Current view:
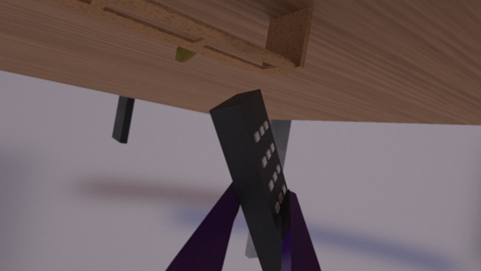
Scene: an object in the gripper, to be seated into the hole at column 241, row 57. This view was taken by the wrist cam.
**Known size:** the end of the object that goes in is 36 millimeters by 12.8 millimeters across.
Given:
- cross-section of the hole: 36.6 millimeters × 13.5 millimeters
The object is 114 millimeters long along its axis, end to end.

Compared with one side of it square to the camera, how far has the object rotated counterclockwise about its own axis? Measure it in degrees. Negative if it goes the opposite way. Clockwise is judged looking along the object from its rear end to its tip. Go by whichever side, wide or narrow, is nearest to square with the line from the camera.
20.1
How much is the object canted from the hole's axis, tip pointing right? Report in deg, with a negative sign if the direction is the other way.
-26.1
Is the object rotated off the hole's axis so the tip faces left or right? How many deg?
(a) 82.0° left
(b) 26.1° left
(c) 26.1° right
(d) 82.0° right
b
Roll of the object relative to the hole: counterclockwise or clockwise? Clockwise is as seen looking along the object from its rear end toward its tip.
clockwise
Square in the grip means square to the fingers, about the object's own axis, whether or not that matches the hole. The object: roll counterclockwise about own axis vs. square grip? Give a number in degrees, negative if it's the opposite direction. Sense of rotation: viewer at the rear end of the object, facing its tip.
12.7
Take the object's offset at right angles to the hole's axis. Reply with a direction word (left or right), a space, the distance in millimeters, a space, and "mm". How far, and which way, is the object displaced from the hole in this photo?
right 1 mm
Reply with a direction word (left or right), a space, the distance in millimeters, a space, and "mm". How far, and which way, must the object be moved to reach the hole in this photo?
left 1 mm
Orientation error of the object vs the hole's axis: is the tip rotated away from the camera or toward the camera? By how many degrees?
14.8° toward
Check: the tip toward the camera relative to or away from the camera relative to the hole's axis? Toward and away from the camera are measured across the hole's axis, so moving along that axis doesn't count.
toward
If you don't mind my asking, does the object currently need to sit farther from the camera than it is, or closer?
farther
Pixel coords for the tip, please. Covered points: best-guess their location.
(237, 98)
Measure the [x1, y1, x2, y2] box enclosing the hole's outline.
[201, 42, 277, 69]
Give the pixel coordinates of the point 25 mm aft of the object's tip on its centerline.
(252, 149)
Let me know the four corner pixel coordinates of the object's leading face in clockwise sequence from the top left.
(208, 110), (236, 94), (260, 88), (238, 103)
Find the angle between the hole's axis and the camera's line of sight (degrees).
75.2
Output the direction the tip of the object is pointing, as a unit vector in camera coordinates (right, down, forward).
[-0.22, -0.92, -0.31]
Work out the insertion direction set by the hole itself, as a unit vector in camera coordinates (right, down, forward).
[0.16, -0.99, 0.02]
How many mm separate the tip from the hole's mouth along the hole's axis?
23 mm
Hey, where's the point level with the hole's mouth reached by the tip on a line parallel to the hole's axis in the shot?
(246, 47)
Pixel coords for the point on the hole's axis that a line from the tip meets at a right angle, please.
(233, 102)
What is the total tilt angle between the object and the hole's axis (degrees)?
29.7
